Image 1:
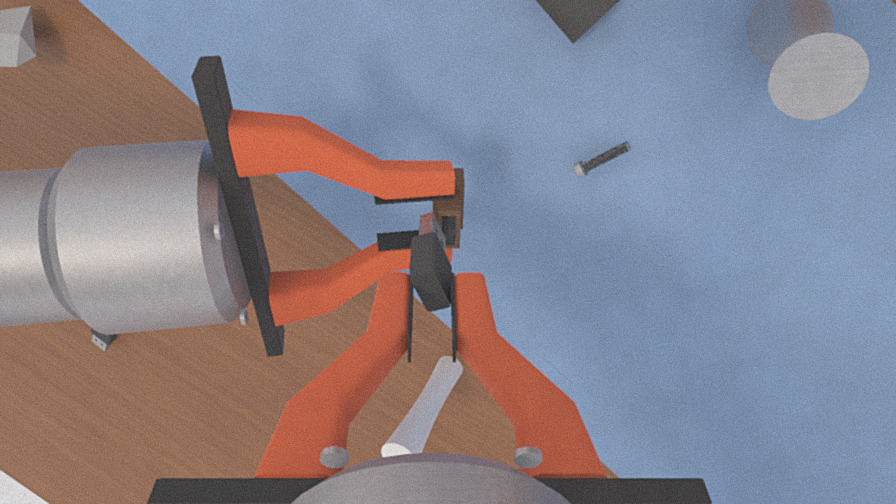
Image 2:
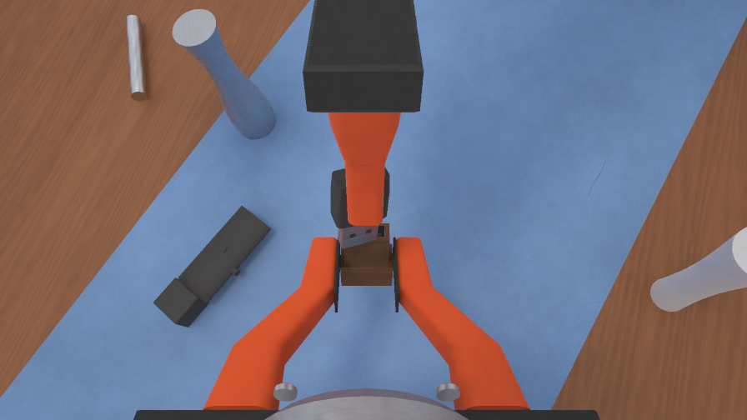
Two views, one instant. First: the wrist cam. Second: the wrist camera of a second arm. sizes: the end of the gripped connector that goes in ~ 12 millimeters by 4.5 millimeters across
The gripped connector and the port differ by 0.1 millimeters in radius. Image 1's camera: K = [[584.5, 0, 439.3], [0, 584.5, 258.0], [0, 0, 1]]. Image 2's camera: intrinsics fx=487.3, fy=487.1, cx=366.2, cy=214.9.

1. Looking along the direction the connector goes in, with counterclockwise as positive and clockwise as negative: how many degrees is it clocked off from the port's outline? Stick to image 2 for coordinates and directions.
21°
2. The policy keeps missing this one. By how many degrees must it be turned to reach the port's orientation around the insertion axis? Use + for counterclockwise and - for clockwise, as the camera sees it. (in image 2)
-21°
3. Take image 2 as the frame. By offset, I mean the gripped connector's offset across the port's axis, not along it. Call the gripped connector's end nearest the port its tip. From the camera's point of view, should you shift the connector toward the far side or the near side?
The far side
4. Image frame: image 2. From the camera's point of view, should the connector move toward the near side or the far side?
Toward the far side.
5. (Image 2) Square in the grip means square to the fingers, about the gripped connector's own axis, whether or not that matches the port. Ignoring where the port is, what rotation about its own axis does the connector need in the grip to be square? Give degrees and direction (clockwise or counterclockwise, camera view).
21° clockwise
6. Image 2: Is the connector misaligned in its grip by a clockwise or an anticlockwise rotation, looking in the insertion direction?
Anticlockwise
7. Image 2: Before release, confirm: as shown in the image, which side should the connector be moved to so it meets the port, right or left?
Right
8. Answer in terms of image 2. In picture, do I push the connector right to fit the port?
Yes
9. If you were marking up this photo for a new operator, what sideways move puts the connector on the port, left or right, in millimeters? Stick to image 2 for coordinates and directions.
Right, 3 mm
